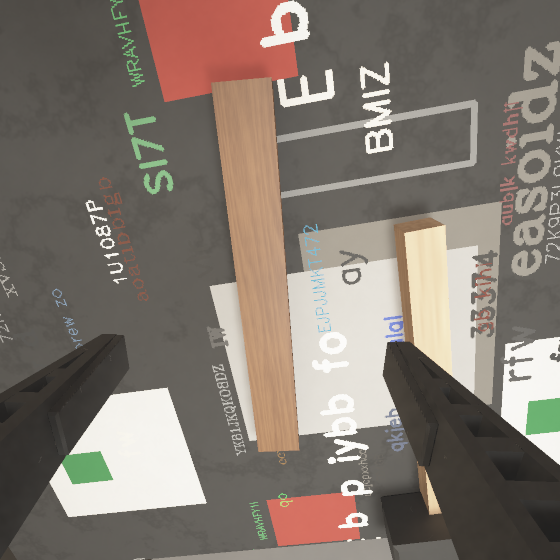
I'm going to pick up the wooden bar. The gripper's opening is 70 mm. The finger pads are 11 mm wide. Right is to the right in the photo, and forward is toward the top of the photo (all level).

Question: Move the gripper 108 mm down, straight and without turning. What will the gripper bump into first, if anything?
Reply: Nothing

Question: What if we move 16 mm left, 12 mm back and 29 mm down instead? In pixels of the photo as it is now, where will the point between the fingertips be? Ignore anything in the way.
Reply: [219, 337]

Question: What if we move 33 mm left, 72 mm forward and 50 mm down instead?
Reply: [164, 84]
